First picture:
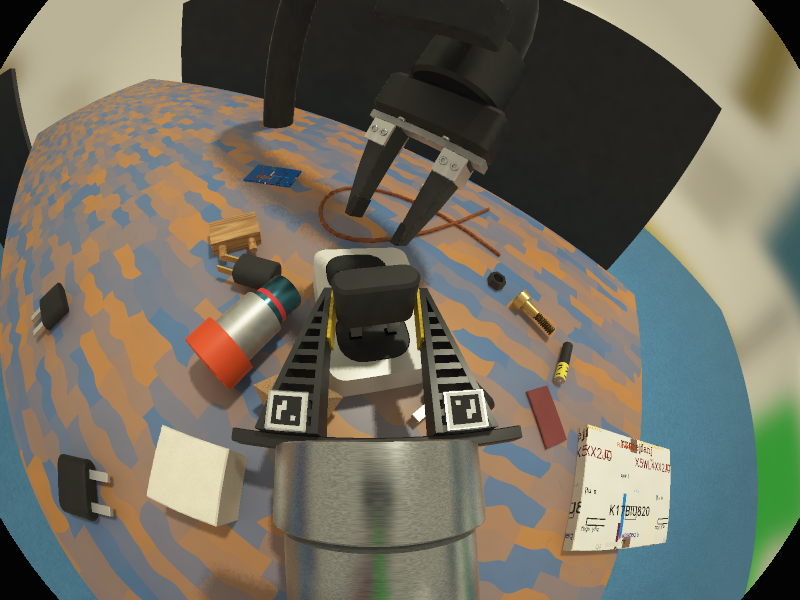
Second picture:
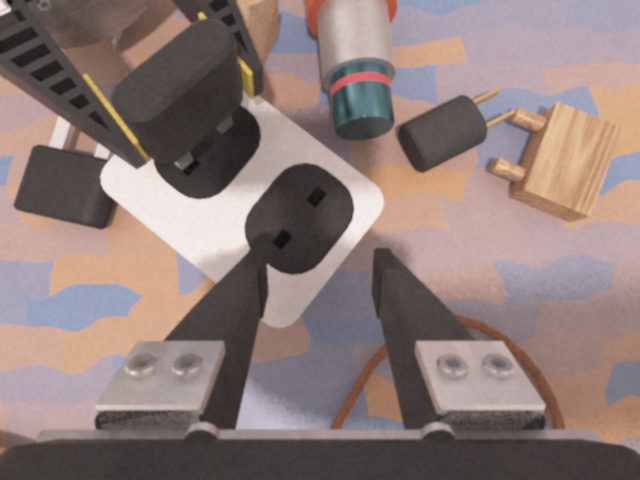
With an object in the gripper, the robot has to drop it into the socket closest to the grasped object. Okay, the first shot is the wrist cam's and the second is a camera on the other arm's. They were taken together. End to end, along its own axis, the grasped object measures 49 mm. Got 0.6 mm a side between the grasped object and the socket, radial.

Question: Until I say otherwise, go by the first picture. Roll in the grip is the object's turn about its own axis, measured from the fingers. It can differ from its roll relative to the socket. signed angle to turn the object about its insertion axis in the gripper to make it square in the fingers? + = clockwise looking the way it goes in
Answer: +10°

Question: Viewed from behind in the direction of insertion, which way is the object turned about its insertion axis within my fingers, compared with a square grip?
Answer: Anticlockwise

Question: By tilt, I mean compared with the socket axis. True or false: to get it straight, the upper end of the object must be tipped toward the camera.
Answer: False

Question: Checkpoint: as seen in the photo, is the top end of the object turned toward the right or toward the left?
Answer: left

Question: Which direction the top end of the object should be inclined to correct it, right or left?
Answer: It should be inclined to the right.

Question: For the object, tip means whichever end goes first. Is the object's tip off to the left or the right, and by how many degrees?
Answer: The right, 8°

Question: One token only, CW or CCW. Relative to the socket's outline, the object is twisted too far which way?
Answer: CW
